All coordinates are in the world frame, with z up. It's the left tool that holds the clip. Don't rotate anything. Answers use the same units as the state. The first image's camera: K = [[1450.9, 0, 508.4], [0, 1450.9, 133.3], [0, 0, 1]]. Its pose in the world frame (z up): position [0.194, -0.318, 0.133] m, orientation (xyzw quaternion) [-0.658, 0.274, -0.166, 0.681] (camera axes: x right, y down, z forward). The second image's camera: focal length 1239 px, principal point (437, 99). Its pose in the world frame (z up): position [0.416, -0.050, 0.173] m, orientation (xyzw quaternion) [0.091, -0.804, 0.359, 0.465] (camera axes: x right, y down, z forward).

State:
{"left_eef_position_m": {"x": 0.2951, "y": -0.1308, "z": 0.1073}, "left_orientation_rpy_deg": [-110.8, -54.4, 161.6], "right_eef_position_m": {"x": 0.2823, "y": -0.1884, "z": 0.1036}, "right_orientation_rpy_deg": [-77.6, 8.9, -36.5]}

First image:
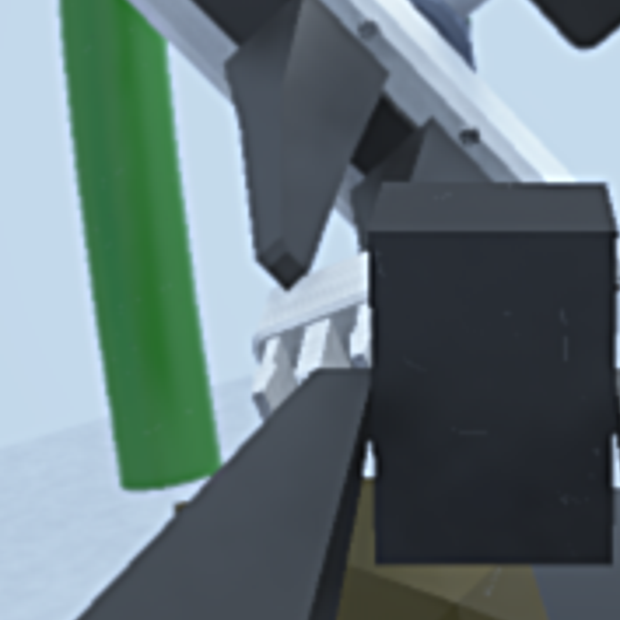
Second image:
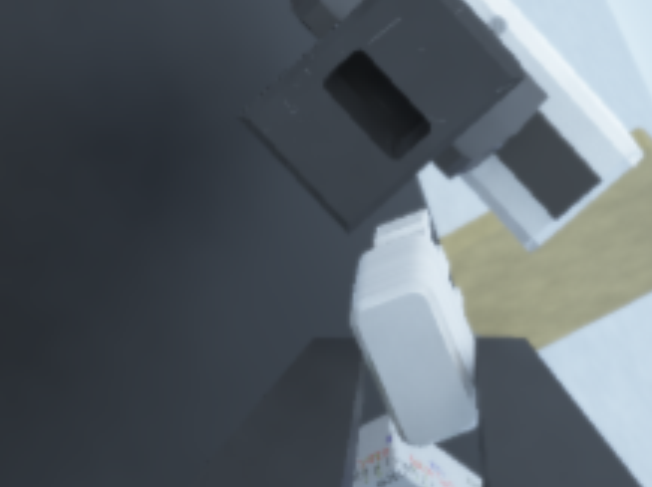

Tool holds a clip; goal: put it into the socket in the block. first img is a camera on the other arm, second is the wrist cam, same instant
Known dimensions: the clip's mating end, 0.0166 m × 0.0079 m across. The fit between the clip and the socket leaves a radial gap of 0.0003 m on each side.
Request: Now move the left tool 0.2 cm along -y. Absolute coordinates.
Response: {"x": 0.2951, "y": -0.1328, "z": 0.1073}
